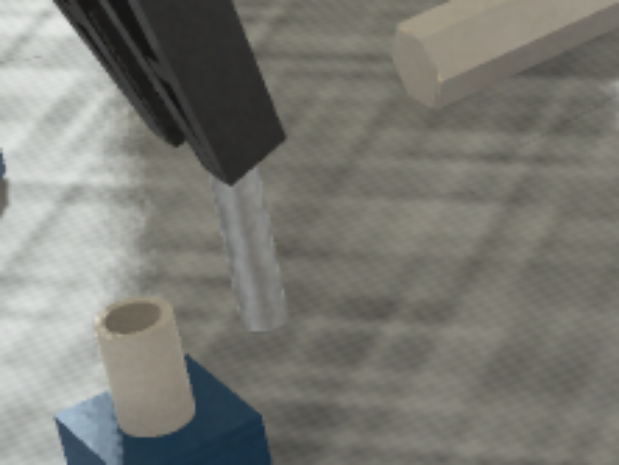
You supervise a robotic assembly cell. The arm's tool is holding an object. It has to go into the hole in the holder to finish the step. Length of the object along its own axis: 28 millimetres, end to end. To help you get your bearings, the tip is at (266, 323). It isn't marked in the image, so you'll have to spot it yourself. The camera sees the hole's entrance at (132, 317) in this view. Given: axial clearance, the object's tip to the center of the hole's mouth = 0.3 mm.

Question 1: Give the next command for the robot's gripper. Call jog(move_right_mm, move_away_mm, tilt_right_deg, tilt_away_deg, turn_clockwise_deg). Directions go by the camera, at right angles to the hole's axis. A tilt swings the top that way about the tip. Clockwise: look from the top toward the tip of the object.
jog(-13.9, 7.9, 0, -5, 0)
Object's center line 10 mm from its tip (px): (248, 239)
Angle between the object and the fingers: 21°
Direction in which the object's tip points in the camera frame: [0.16, 0.82, 0.55]
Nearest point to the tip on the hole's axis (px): (132, 315)
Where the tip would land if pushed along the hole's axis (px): (266, 325)
